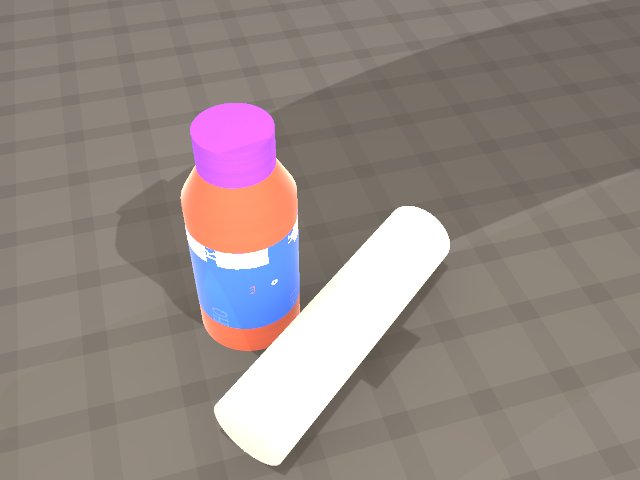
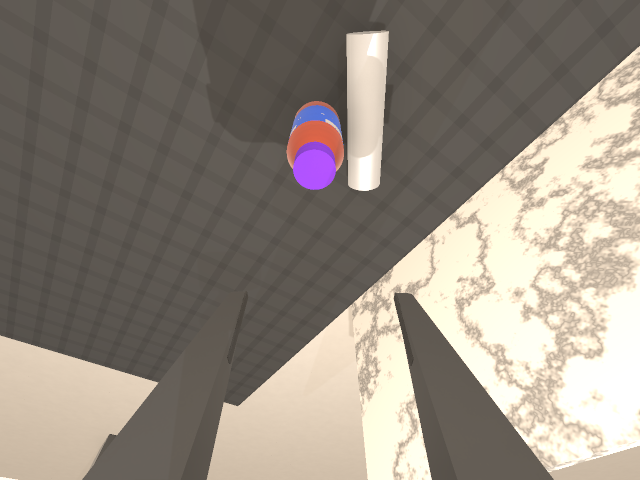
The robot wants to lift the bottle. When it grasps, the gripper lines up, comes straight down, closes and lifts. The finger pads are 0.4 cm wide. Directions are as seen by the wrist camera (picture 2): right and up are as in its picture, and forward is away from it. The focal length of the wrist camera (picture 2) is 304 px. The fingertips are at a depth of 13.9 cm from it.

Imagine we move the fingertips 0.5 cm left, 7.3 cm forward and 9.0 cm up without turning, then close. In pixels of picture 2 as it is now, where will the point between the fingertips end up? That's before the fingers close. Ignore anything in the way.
(313, 147)

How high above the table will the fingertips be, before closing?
7.6 cm

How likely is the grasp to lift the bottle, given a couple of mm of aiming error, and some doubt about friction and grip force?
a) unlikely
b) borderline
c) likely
b

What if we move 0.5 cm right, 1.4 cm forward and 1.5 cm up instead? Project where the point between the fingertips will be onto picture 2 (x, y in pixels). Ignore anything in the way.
(331, 259)

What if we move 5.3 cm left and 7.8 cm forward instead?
(245, 275)

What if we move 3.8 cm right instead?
(404, 294)

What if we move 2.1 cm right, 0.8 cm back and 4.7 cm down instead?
(369, 408)
